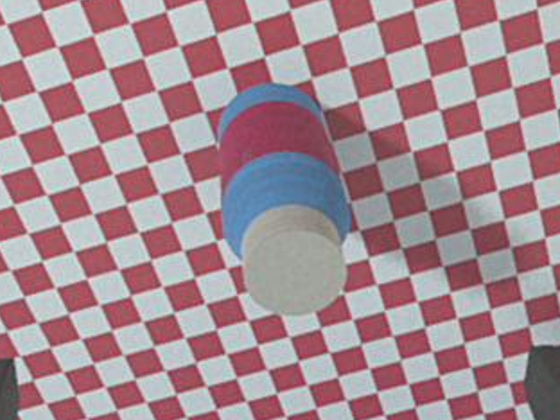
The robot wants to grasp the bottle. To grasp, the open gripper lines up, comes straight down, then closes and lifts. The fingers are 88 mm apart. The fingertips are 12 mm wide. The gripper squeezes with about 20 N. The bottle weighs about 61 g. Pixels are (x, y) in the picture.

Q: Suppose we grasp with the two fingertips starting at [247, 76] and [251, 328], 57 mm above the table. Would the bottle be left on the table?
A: No
